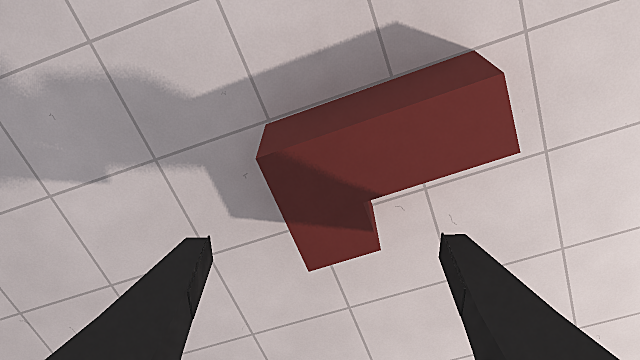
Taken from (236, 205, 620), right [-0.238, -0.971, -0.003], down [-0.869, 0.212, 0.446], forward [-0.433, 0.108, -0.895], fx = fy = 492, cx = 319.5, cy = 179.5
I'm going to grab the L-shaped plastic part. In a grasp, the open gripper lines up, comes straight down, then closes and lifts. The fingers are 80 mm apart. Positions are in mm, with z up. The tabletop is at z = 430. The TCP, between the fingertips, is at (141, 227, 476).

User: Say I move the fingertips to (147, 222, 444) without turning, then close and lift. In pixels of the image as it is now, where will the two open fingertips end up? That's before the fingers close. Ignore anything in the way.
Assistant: (231, 187) and (430, 184)

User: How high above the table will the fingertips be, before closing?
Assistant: 14 mm

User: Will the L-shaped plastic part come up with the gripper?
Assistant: Yes.
